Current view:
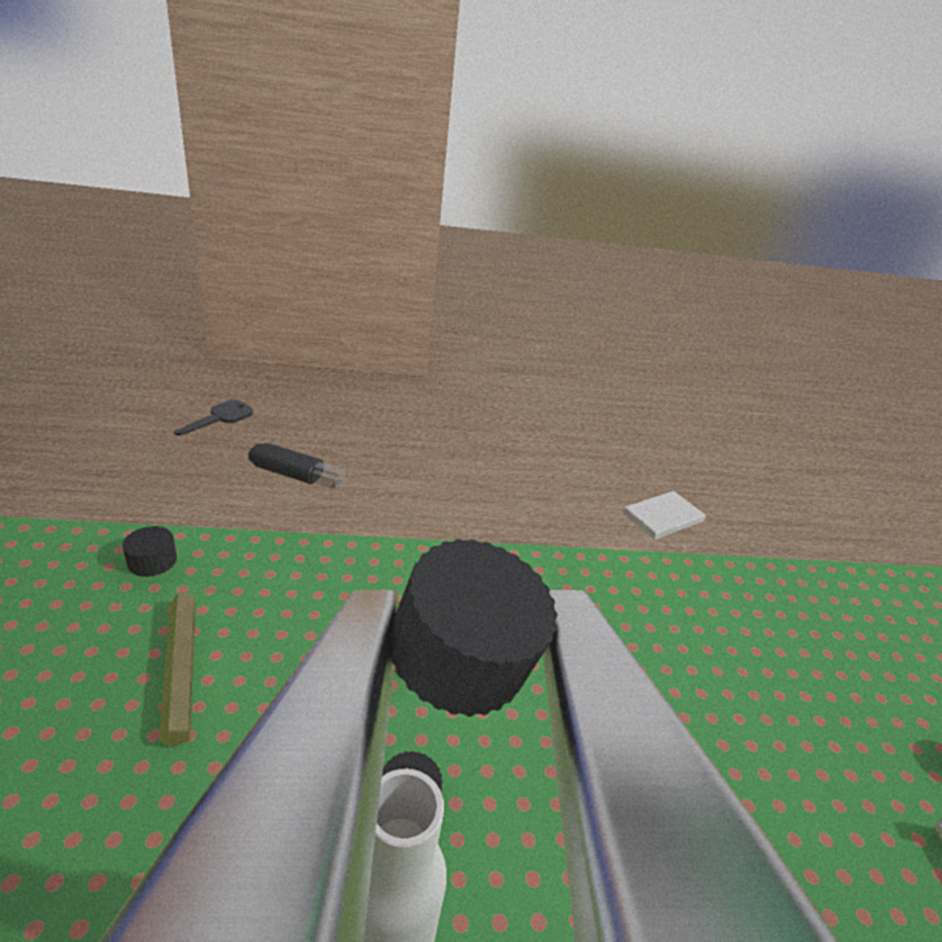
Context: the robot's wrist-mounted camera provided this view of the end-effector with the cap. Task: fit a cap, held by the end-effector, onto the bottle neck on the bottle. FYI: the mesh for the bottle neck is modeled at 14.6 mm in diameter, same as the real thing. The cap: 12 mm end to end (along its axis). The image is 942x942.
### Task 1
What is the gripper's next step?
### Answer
Swing the cap's upper end 11 deg left and 3 deg to the far side, pivoting on its leading end. Move the cap 5 mm left. Then push it straight on.

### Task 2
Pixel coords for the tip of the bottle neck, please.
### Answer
(404, 805)

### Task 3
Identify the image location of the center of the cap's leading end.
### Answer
(458, 649)

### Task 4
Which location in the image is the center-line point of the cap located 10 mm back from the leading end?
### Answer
(479, 607)

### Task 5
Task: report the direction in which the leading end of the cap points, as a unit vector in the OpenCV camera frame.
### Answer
[-0.30, 0.75, 0.59]

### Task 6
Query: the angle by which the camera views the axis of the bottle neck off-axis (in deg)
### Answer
28

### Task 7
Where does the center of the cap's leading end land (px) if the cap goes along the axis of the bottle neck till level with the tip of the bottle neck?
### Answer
(431, 810)
